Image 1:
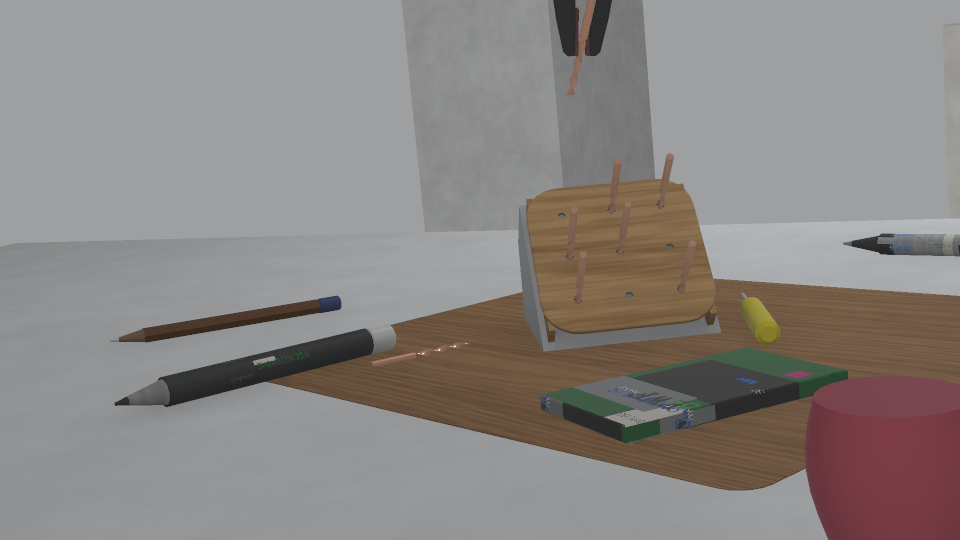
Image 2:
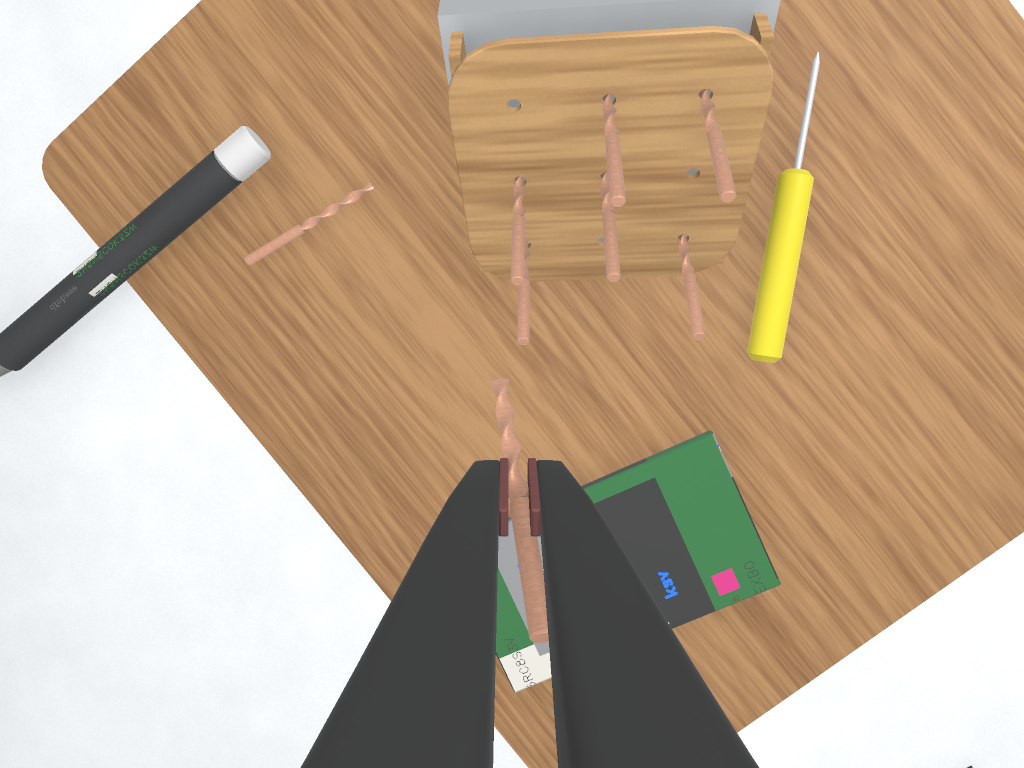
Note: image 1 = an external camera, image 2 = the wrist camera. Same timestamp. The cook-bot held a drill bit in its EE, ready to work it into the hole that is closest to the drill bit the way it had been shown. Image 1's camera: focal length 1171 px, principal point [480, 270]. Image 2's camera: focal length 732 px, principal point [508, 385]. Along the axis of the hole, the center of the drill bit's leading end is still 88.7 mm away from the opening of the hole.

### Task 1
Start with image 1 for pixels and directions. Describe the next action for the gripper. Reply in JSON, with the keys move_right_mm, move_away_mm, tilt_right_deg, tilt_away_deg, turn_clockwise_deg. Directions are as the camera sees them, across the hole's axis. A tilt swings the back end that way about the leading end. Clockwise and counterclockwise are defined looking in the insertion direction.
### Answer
{"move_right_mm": 0.7, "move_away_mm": -0.2, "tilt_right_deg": -6, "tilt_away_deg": -13, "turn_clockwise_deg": 0}
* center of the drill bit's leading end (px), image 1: [570, 94]
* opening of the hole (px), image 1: [561, 215]
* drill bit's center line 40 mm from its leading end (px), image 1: [588, 14]
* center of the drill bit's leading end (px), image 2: [500, 381]
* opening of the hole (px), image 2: [513, 105]
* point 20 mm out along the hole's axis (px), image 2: [512, 154]
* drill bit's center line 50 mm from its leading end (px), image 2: [539, 623]
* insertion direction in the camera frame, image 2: [0.03, -0.81, 0.58]
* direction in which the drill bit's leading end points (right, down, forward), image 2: [-0.12, -0.67, 0.73]
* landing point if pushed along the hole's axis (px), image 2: [511, 104]
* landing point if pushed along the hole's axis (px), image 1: [560, 215]
